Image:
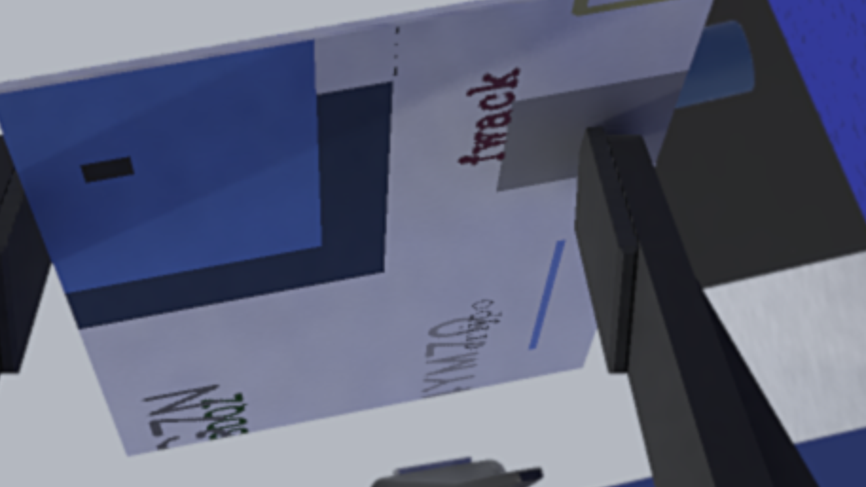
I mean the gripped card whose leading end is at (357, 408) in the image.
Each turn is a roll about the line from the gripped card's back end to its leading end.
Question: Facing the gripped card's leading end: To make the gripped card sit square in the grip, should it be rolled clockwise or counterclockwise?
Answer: counterclockwise
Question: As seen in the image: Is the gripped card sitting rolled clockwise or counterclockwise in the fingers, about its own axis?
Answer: counterclockwise
